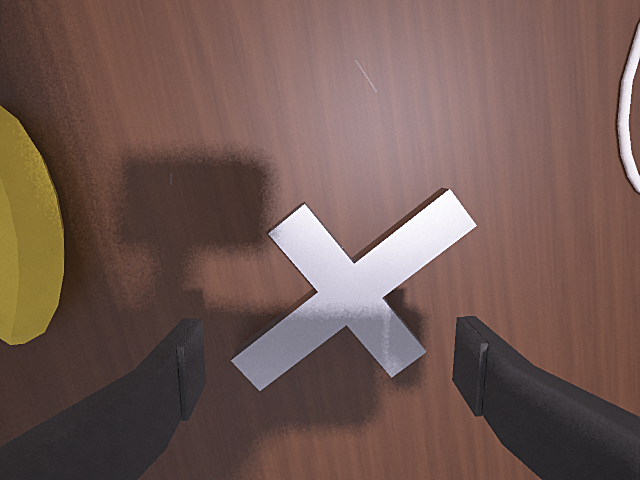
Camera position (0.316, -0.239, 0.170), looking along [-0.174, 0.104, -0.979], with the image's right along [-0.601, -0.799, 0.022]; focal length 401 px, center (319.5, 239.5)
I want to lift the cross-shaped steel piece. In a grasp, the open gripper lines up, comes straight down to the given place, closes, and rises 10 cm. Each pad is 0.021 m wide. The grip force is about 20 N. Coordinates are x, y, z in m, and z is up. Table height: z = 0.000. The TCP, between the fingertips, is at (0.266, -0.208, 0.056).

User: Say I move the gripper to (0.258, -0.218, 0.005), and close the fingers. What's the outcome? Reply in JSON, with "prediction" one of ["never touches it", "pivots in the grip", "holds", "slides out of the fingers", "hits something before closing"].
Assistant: {"prediction": "holds"}
